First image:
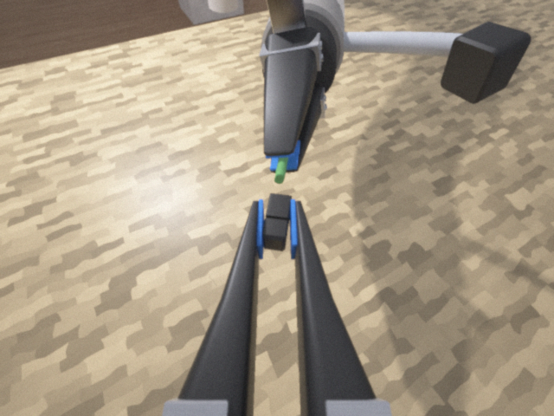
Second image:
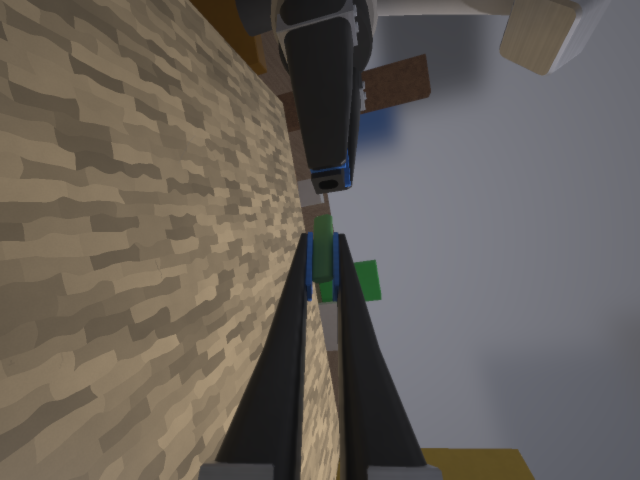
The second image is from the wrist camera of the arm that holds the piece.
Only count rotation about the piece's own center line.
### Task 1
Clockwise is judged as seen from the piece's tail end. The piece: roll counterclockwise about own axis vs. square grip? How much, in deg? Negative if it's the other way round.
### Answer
27
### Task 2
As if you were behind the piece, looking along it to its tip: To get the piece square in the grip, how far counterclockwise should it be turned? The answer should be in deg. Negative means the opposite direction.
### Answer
-27
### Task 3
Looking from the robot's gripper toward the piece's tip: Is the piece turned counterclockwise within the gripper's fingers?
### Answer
yes
